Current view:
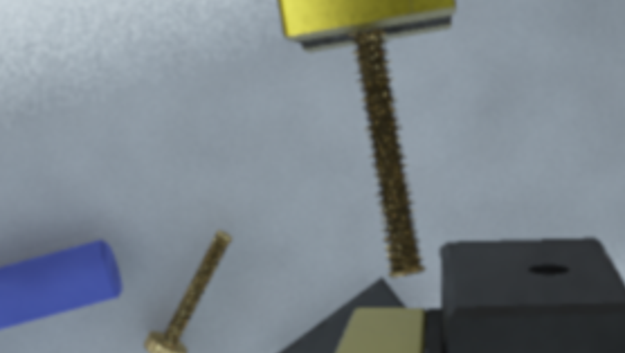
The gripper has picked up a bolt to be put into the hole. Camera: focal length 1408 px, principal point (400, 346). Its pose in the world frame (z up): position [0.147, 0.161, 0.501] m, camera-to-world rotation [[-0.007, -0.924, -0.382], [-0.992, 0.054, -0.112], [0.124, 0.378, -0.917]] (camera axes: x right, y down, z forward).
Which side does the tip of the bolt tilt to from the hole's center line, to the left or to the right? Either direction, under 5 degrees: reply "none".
right
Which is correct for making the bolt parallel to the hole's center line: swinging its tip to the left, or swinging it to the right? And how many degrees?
8 degrees left
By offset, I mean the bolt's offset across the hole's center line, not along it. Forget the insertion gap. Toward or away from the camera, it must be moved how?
Away from the camera
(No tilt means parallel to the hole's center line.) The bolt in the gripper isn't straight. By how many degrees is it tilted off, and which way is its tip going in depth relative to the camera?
9°, tip toward the camera
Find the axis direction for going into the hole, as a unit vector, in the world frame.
[-1.00, -0.01, 0.08]
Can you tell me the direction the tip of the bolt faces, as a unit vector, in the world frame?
[-0.96, -0.13, 0.25]
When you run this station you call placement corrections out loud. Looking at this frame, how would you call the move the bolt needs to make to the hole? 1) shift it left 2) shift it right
2
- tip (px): (407, 274)
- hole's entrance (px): (548, 269)
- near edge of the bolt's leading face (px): (405, 276)
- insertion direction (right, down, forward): [0.03, 0.95, 0.31]
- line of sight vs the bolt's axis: 84 degrees
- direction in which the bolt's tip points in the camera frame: [0.16, 0.98, 0.15]
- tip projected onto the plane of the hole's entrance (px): (407, 291)
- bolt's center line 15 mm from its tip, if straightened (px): (403, 125)
